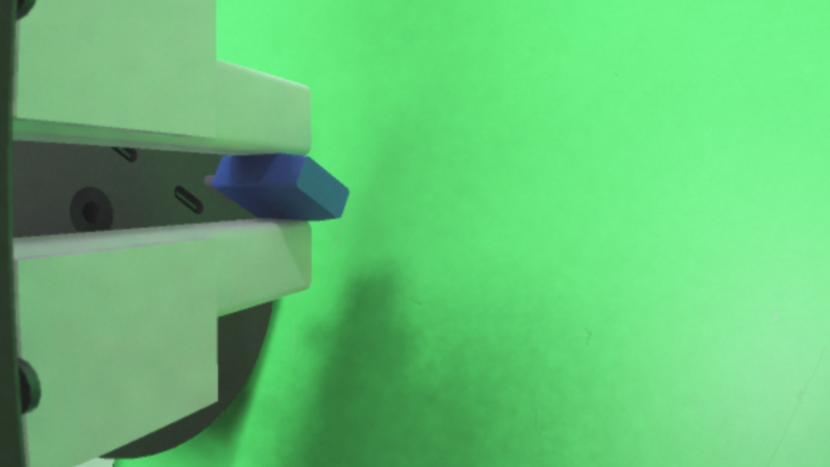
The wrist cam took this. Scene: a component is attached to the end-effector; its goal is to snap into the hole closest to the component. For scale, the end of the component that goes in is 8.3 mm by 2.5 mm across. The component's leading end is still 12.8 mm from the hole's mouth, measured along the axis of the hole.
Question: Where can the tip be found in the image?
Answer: (218, 188)

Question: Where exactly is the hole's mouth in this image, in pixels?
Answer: (188, 200)

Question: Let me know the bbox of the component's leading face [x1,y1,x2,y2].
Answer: [203, 175, 232, 201]

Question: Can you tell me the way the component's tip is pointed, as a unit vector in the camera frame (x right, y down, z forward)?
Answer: [-0.68, -0.01, 0.73]

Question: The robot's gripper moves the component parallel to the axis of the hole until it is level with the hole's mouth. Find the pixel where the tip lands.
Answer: (176, 197)

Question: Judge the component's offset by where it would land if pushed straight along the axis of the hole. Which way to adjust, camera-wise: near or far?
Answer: Far.

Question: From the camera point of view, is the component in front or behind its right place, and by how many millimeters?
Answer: In front, 3.4 mm

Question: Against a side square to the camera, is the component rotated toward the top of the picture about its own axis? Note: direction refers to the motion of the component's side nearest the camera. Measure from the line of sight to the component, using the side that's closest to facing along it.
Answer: Yes

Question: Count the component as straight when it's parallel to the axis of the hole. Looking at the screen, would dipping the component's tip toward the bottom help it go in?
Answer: Yes

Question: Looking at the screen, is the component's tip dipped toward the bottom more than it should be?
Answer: No

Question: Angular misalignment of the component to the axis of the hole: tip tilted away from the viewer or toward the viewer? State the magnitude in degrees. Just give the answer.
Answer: 7° away

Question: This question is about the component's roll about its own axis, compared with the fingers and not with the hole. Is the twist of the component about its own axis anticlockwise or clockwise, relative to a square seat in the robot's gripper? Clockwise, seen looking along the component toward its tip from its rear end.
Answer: Clockwise
